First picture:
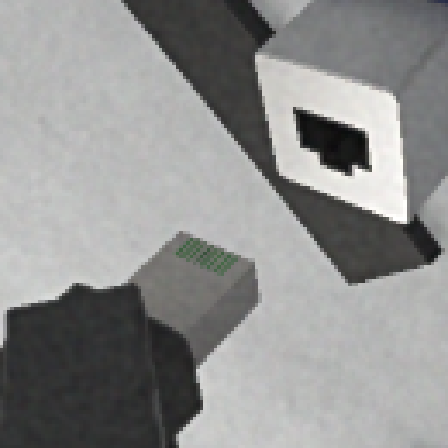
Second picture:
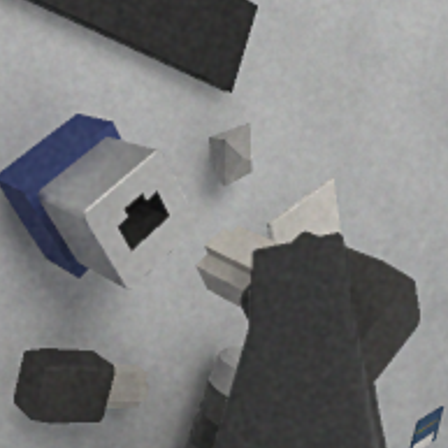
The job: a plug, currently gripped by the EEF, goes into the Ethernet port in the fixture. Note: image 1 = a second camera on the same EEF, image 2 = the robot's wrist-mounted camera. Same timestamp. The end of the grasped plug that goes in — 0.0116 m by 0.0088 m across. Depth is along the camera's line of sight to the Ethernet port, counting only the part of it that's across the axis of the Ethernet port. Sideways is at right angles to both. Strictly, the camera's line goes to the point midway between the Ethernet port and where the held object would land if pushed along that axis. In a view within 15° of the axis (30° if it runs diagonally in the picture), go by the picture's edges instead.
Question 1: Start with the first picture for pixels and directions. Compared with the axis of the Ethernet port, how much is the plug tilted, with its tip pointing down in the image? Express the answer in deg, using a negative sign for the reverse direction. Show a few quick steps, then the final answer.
Tip at (221, 264)
10 mm back along its center line: (169, 316)
If it were straight, that would be at (167, 318)
The difference has a component of 0.1 px up in the image
At about 8.43 px/mm, that's 0.1 / 8.43 = 0.0 mm
Its rear end leans asin(0.0 / 10) = 0° that way
Answer: 0
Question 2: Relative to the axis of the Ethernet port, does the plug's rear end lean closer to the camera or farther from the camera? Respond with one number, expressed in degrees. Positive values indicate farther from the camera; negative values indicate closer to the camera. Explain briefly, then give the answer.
Tip at (221, 264)
10 mm back along its center line: (169, 316)
If it were straight, that would be at (167, 318)
The difference has a component of 2.4 px closer to the camera
At about 3.26 px/mm, that's 2.4 / 3.26 = 0.7 mm
Its rear end leans asin(0.7 / 10) = 4° that way, so its tip points farther from the camera
Answer: -4
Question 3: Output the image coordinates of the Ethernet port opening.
(332, 139)
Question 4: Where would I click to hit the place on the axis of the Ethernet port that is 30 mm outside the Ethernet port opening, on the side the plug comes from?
(190, 283)
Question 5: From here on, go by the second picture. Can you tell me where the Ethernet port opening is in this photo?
(144, 221)
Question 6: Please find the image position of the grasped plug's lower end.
(221, 257)
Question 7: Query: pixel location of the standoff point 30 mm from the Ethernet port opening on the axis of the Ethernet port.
(242, 259)
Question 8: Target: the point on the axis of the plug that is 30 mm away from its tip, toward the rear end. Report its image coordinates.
(349, 317)
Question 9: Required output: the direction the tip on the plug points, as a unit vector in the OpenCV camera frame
[-0.70, -0.19, 0.69]
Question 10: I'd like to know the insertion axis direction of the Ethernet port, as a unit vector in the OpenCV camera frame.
[-0.71, -0.11, 0.69]
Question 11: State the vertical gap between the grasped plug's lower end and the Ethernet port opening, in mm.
25.7 mm
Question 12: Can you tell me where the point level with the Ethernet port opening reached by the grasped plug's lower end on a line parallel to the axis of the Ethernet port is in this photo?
(140, 224)
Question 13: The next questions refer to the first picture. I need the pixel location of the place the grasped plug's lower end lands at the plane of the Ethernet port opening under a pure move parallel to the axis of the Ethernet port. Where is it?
(339, 142)
